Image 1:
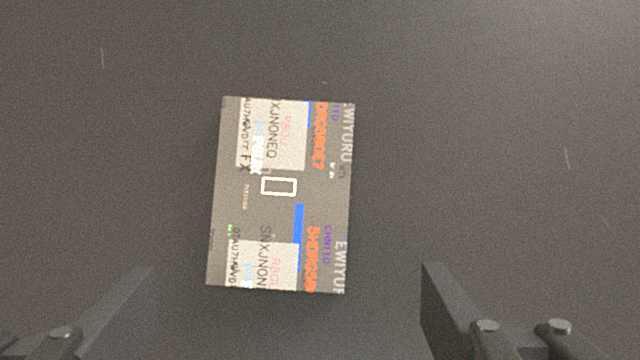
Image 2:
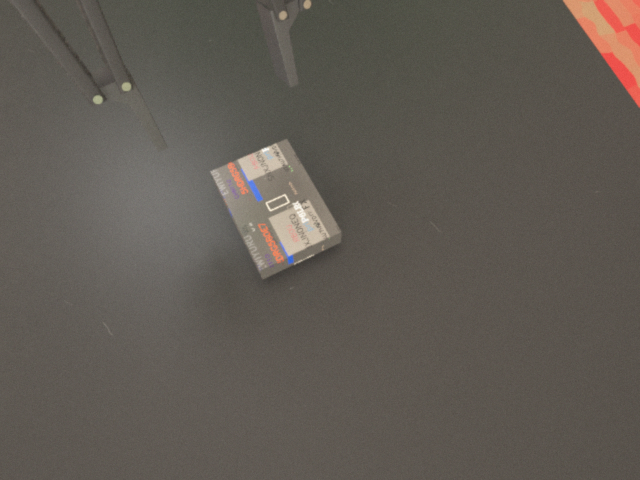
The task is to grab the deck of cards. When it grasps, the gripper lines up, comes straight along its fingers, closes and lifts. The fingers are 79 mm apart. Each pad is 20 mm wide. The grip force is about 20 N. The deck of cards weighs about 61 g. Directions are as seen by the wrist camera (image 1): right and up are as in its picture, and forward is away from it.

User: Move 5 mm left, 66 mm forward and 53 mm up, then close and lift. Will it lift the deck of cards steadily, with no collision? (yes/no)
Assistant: yes

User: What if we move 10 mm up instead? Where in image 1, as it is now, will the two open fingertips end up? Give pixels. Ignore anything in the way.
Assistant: (156, 266) and (420, 261)

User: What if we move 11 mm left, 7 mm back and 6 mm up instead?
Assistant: (110, 281) and (388, 277)

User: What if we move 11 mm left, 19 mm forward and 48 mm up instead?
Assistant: (141, 141) and (376, 137)

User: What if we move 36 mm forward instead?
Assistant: (187, 275) and (401, 271)

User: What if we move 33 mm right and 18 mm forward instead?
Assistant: (271, 285) and (506, 281)

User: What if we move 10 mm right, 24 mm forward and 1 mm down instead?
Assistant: (208, 285) and (436, 281)
